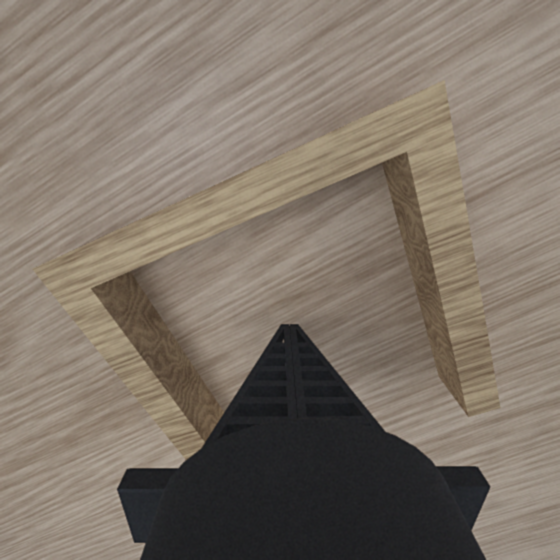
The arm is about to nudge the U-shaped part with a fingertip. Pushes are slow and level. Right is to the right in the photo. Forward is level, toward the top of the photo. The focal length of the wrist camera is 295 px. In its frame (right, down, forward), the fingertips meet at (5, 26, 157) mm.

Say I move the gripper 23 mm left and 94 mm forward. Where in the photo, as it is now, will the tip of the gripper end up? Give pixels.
(236, 131)

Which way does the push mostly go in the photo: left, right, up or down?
up

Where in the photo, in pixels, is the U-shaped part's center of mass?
(276, 294)

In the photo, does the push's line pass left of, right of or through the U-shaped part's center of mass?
Through it

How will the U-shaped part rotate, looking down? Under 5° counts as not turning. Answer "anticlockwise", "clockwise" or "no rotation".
no rotation

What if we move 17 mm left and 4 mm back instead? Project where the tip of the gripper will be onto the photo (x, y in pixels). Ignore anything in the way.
(257, 336)

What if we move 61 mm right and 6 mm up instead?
(408, 334)

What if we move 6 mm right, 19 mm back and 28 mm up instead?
(303, 397)
